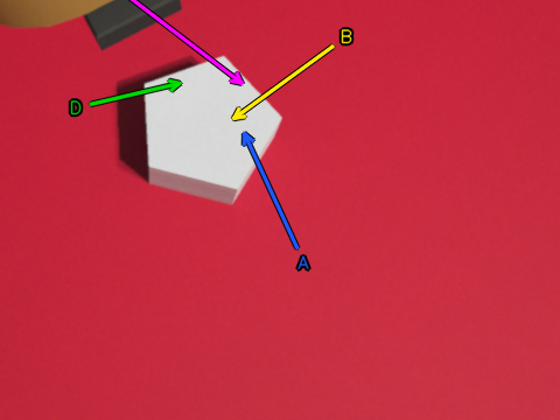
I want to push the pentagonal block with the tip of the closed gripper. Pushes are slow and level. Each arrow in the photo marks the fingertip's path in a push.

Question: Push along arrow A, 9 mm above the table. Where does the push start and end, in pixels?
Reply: From [297, 247] to [244, 134]

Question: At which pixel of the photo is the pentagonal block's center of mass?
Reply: [205, 131]

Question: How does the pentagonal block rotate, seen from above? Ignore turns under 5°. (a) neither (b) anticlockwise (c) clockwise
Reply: b
